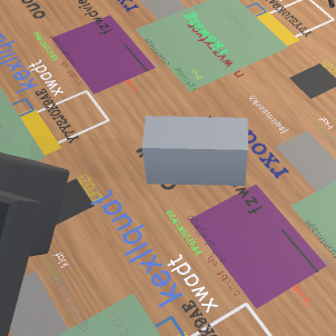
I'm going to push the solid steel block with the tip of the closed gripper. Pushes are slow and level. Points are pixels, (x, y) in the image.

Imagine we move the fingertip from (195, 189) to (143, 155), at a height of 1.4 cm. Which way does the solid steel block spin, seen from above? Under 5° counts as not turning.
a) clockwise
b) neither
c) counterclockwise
a
